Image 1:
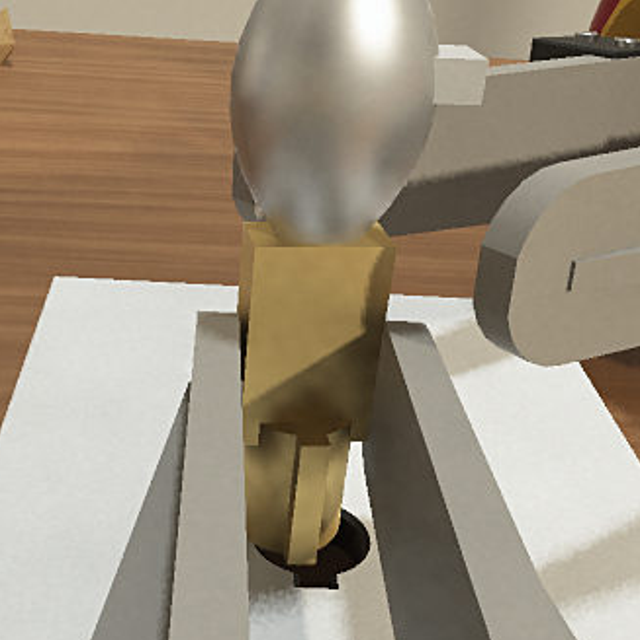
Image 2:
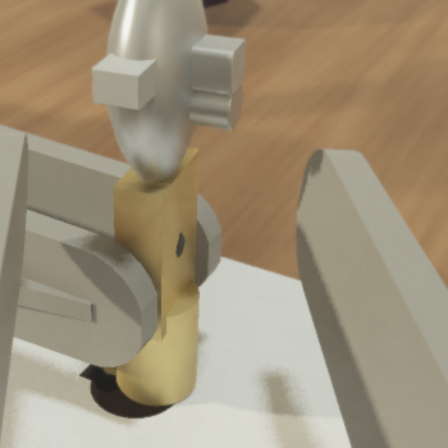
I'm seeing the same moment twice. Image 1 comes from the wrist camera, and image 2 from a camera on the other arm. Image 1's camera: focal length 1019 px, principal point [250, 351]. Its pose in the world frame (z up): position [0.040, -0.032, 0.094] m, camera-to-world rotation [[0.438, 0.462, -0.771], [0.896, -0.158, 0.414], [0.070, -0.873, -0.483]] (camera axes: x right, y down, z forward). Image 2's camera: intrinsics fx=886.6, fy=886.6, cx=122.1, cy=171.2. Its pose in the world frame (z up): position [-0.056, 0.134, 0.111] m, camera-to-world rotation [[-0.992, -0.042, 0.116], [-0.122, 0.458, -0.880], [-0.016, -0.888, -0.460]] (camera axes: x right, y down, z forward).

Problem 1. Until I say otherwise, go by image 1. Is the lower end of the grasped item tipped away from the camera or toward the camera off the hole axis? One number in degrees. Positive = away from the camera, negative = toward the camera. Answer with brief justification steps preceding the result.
Lower end at [286, 522]
50 mm back along its center line: [330, 132]
If it were straight, that would be at [329, 132]
The difference has a component of 0.9 px away from the camera
At about 2.85 px/mm, that's 0.9 / 2.85 = 0.3 mm
Its top leans asin(0.3 / 50) = 0° that way
Final answer: 0
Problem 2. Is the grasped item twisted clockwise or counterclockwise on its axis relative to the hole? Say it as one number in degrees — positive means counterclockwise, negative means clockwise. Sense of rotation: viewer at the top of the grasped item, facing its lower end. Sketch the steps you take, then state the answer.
Across its lower end, its midline runs from [238, 524] to [333, 520]
Matched to the hole, that would run from [237, 520] to [335, 524]
So it's rolled about 9° counterclockwise
Final answer: 9
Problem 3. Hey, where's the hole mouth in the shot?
[310, 535]
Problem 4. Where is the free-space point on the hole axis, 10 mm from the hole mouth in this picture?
[319, 469]
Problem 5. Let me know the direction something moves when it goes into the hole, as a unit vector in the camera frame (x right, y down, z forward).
[-0.07, 0.87, 0.48]
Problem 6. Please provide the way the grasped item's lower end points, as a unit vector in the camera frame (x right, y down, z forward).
[-0.07, 0.88, 0.48]
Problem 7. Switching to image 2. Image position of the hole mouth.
[135, 386]
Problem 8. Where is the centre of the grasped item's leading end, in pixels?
[156, 379]
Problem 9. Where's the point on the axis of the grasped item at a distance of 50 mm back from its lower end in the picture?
[158, 94]
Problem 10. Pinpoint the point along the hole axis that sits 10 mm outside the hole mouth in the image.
[135, 336]
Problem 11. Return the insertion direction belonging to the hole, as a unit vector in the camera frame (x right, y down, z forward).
[0.02, 0.89, 0.46]
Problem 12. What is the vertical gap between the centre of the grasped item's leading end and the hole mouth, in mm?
0.2 mm
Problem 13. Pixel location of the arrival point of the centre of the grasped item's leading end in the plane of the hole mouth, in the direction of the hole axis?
[156, 380]
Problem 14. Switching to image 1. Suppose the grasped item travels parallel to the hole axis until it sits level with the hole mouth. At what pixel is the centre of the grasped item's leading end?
[286, 523]
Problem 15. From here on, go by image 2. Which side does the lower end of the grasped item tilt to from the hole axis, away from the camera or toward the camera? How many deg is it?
0°
